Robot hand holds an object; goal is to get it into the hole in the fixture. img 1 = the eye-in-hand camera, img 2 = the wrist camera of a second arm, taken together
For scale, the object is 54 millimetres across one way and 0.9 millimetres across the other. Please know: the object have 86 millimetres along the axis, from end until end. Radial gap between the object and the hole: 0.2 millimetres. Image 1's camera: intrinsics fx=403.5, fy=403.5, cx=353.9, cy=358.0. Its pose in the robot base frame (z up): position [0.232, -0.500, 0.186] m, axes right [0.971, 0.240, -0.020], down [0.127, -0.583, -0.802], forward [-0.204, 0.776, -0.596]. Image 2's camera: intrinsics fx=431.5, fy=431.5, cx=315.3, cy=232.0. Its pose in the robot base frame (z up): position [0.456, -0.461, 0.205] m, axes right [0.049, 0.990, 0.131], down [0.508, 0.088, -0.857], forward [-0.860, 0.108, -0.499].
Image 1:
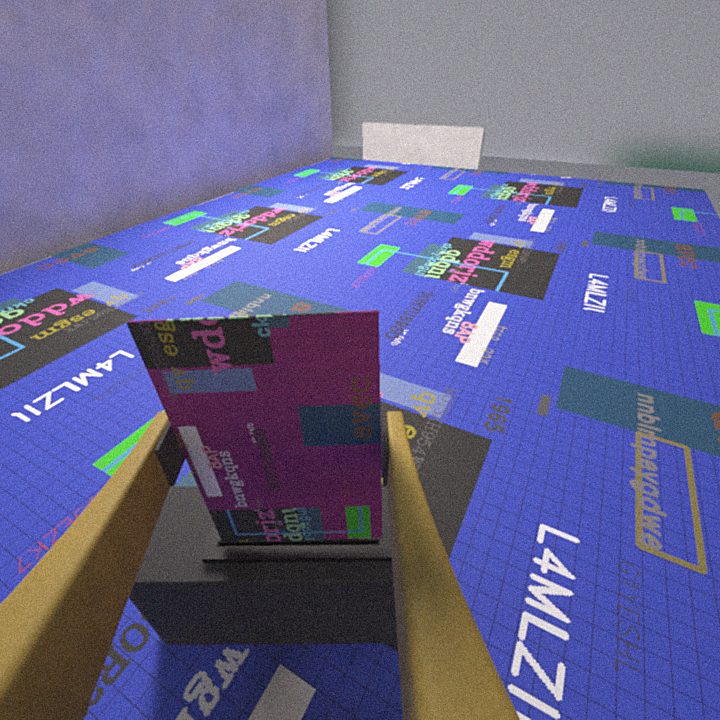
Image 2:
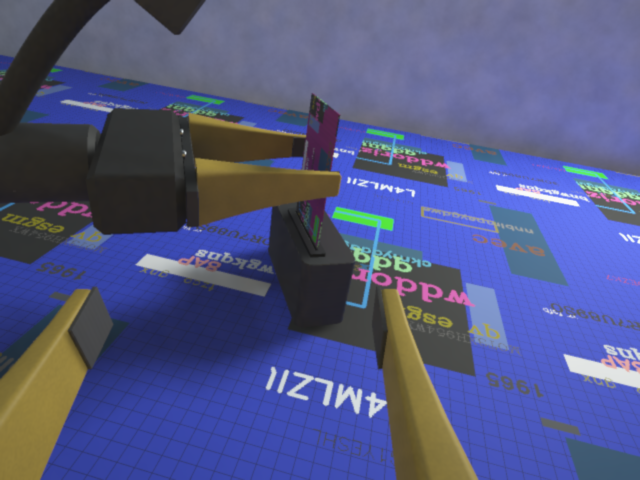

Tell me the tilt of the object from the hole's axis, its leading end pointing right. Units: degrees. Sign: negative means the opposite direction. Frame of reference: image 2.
0
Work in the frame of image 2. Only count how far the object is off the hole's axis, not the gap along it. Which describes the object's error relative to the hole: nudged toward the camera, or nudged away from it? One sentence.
It's nudged toward the camera.
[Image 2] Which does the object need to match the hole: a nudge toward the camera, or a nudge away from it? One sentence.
It needs a nudge away from the camera.
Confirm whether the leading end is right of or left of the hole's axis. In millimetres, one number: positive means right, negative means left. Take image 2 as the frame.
1
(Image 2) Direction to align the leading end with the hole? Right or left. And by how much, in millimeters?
Left, 1 mm
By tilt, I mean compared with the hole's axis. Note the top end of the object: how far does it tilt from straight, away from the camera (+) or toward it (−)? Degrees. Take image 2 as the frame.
2°
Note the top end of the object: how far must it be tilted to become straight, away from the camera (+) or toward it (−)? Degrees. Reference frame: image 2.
-2°
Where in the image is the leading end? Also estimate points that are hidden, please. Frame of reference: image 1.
(302, 539)
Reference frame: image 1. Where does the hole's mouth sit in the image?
(298, 542)
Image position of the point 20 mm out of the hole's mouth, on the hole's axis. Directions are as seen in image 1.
(291, 508)
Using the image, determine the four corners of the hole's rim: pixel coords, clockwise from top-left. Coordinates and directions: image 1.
(222, 541), (375, 540), (375, 543), (221, 545)
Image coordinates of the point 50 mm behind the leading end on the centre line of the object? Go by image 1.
(278, 434)
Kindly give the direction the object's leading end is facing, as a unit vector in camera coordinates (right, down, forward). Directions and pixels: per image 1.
[0.05, 0.81, 0.58]
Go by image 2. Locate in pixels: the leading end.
(306, 227)
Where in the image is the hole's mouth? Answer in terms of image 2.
(305, 228)
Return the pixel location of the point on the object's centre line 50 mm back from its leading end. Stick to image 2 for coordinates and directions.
(316, 159)
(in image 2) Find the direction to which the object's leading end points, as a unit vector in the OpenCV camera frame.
[-0.14, 0.87, 0.47]
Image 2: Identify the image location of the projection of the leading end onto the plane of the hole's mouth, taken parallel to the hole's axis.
(306, 229)
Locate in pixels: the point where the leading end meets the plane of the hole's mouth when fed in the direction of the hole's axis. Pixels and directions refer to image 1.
(302, 542)
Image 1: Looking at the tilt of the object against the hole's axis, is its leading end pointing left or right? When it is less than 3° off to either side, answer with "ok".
ok
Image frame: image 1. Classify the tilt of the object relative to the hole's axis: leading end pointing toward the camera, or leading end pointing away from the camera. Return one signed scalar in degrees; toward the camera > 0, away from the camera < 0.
1
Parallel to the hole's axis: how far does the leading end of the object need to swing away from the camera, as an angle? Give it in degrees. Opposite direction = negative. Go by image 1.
1
